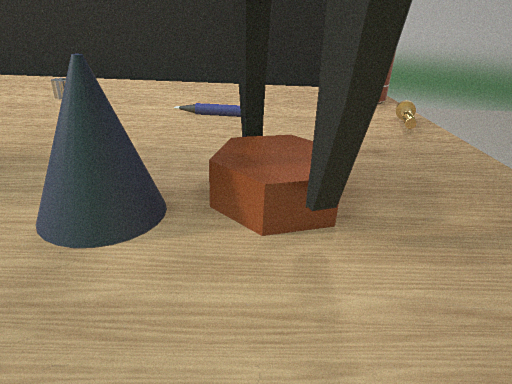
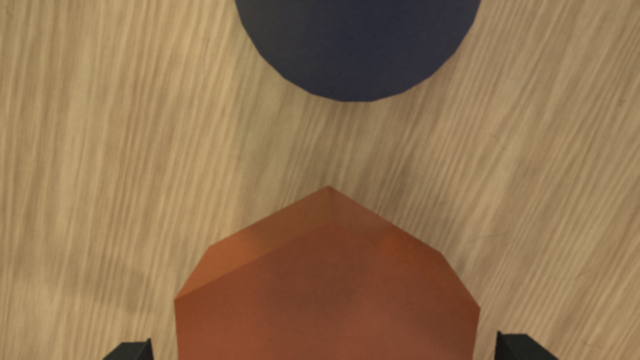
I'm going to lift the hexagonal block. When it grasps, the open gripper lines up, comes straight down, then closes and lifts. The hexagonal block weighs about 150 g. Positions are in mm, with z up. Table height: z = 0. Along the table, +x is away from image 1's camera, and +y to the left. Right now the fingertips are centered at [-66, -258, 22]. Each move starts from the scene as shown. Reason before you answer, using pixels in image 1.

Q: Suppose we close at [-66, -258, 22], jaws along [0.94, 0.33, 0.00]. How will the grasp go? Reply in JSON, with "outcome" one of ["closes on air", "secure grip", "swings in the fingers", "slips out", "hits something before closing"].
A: Open fingertips: [253, 143] and [317, 205]
Their height above the table: 22 mm
Way in: clear.
The fingers overlap it by 9 mm from their tips.
Width at the pads: 77 mm
Once gripped, the pads press on it head-on.
Weight: about 150 g
Center of mass: [278, 178], 0 mm horizontally from the middle of where it's gripped
The pads can hold that.
Answer: {"outcome": "secure grip"}

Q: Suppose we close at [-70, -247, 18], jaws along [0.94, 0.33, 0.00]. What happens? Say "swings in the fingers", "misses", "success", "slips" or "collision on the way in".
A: Open fingertips: [238, 150] and [295, 215]
Their height above the table: 18 mm
Way in: clear.
The fingers overlap it by 14 mm from their tips.
Width at the pads: 77 mm
Once gripped, the pads press on it head-on.
Weight: about 150 g
Center of mass: [278, 178], 12 mm horizontally from the middle of where it's gripped
The pads can hold that.
Answer: success

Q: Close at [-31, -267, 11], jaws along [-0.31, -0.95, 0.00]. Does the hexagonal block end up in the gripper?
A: Open fingertips: [225, 155] and [356, 175]
Their height above the table: 11 mm
Way in: clear.
The fingers overlap it by 21 mm from their tips.
They meet a corner or a slope.
That's too steep for friction to hold.
Answer: No

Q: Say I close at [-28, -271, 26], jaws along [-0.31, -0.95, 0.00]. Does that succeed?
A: Open fingertips: [231, 135] and [365, 153]
Their height above the table: 26 mm
Way in: clear.
The fingers overlap it by 6 mm from their tips.
They meet a corner or a slope.
That's too steep for friction to hold.
Answer: No.

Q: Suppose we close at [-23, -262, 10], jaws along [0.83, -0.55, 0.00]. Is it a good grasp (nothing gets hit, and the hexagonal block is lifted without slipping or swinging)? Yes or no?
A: Open fingertips: [242, 183] and [309, 145]
Their height above the table: 10 mm
Way in: a finger hits the hexagonal block at [251, 155].
Answer: No
